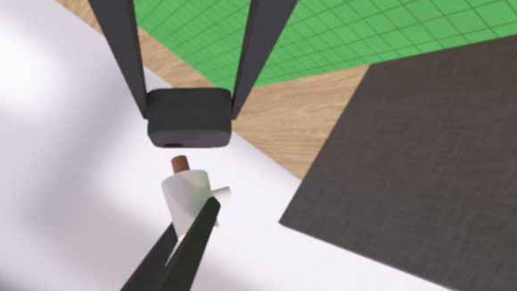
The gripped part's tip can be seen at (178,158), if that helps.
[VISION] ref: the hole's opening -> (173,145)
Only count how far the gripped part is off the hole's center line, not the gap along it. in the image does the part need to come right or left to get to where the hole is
left
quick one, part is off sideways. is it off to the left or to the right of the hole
to the right
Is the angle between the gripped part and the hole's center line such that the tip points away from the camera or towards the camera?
away
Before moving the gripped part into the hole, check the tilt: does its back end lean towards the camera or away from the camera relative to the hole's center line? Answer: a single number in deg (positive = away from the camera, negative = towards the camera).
-13
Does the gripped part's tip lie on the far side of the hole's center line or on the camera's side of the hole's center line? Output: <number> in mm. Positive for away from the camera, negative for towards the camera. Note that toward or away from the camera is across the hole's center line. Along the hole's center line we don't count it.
1
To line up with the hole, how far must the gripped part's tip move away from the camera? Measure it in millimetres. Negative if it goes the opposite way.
-1
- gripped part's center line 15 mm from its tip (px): (187,191)
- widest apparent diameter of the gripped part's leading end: 17 px
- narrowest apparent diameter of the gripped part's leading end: 7 px
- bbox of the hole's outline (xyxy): [164, 143, 183, 147]
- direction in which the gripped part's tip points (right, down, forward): [-0.25, -0.92, 0.31]
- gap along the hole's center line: 5 mm
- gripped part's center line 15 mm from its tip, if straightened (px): (178,194)
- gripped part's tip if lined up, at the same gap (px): (173,157)
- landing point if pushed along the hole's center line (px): (178,146)
